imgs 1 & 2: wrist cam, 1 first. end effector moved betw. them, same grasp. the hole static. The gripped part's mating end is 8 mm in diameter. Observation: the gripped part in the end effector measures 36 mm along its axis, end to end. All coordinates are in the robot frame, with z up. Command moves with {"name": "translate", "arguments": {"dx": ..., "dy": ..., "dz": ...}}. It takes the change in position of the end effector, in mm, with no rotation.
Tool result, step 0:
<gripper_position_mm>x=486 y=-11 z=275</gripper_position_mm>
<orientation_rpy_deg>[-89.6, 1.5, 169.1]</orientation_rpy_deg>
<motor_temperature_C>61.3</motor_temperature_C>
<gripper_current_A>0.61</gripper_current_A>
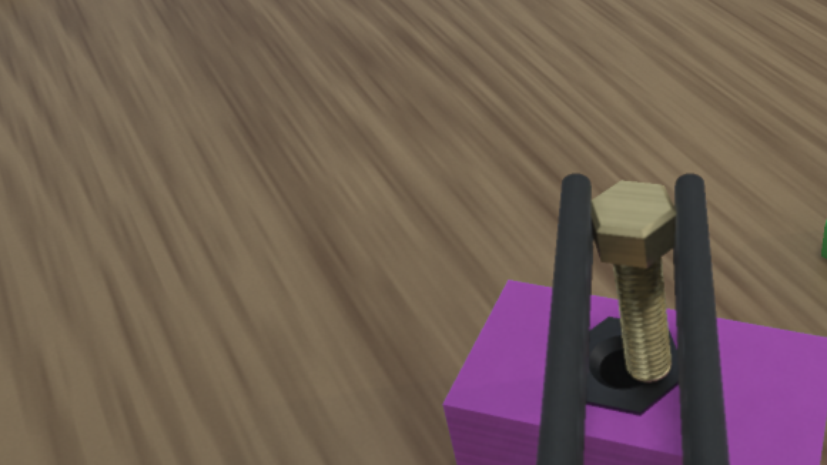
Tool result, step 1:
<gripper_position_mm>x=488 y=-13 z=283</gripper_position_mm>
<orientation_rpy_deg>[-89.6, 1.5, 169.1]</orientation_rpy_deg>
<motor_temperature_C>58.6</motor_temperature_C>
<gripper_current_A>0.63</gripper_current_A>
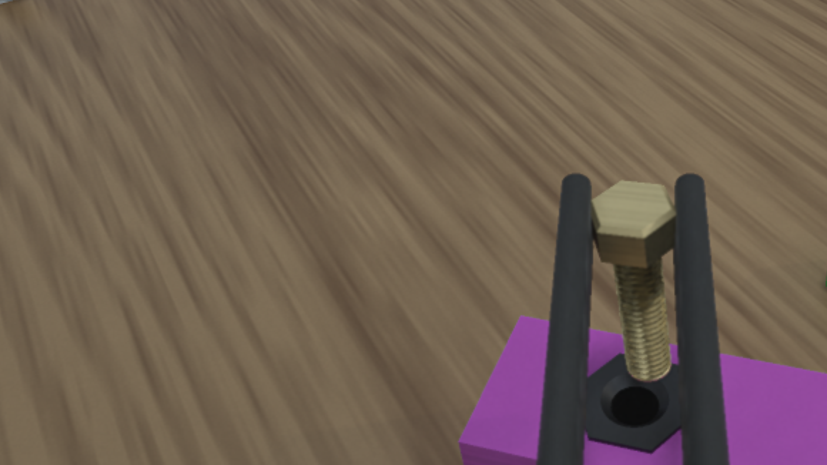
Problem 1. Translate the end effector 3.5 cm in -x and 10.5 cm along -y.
{"name": "translate", "arguments": {"dx": -35, "dy": -105, "dz": 0}}
